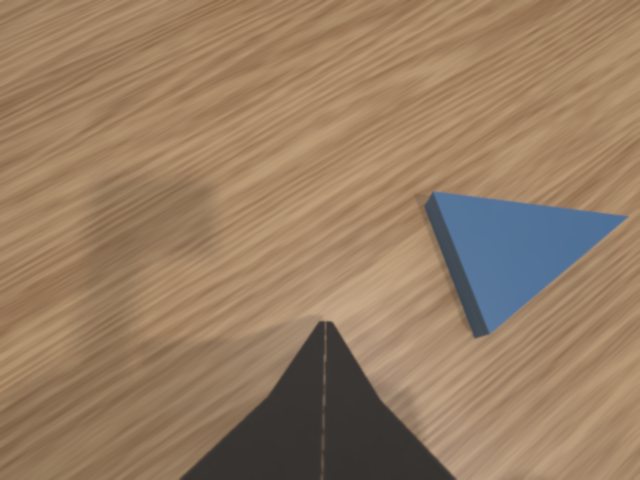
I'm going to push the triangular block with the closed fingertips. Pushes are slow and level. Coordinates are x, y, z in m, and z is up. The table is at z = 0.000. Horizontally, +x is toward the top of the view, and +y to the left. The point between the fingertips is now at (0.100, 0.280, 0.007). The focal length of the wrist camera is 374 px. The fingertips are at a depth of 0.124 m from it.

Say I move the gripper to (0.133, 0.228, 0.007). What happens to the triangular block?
It slides, and turns clockwise by about 10° (seen from above).

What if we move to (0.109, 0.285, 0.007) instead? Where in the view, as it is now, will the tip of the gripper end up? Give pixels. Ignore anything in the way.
(310, 301)

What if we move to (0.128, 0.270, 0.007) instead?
(353, 247)
